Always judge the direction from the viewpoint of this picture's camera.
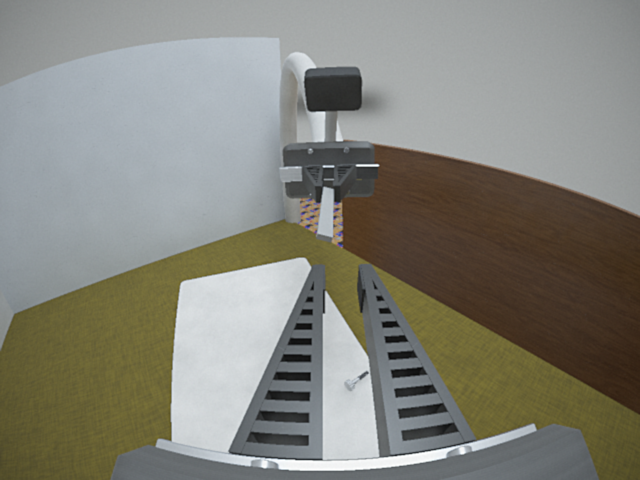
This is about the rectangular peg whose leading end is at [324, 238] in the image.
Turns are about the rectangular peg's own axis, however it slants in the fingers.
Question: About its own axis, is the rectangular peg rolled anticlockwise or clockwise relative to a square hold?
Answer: Clockwise
